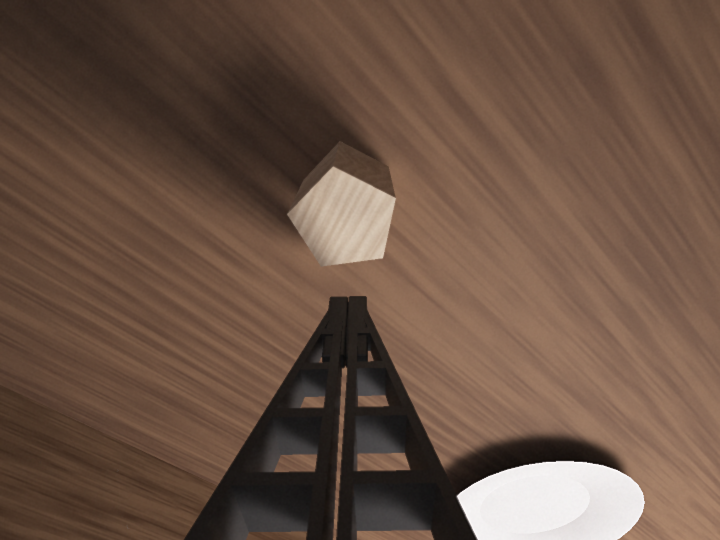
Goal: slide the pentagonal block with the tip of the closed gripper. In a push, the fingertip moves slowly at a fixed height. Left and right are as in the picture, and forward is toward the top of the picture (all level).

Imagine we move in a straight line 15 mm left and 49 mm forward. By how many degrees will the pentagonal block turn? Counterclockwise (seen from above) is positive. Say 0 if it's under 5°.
-29

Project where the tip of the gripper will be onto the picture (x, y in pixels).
(308, 201)

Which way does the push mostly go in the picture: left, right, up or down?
up

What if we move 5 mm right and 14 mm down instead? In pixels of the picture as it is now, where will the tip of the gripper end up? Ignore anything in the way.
(359, 285)
